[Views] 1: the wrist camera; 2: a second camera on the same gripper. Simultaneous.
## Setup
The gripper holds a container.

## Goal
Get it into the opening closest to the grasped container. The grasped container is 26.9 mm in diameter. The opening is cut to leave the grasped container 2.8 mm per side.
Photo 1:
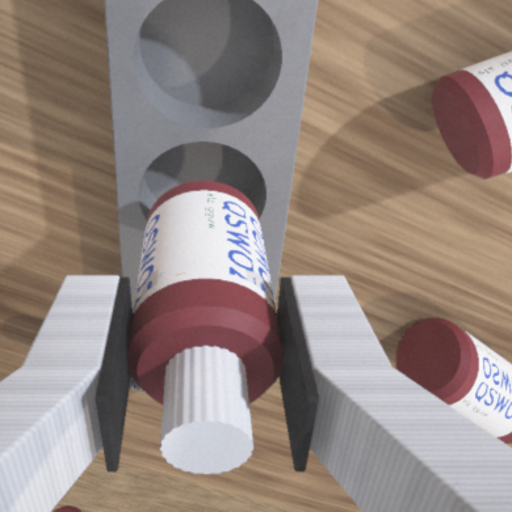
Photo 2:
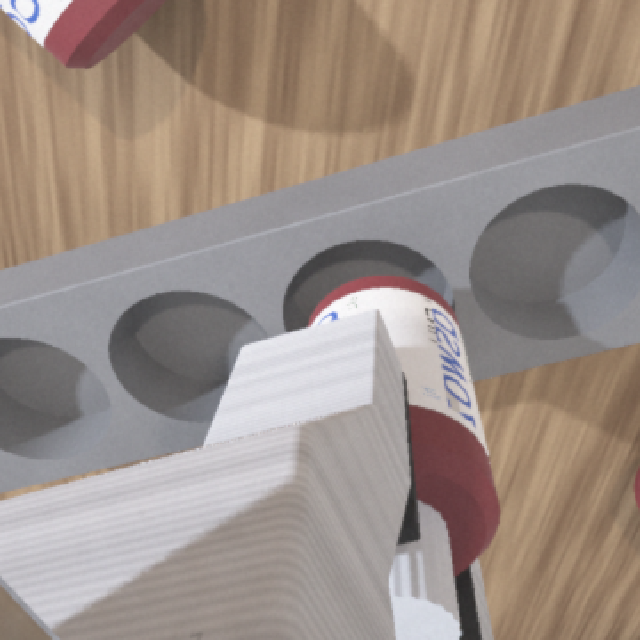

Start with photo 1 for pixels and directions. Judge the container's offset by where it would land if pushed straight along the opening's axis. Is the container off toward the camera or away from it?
away

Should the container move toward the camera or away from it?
toward
